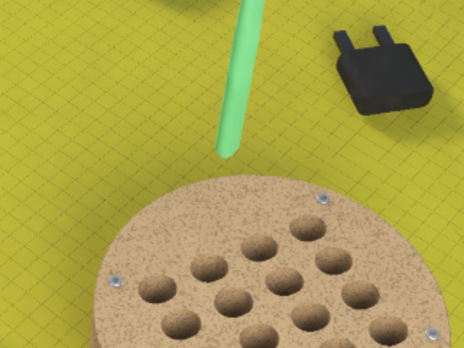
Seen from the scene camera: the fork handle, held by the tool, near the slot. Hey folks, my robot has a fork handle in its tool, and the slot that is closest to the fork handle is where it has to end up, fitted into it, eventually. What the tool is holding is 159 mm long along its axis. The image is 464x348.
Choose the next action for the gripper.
Turn the fork handle 7 deg clockwise, as seen from its top. Then push it straight in.

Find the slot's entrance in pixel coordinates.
(209, 268)

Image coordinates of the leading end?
(225, 153)

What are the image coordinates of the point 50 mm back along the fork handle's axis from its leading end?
(243, 55)

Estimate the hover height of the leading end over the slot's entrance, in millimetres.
67.3 mm

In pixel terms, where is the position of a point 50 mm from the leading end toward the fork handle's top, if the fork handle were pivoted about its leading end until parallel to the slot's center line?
(242, 54)

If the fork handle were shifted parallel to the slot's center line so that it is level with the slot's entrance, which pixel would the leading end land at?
(206, 265)
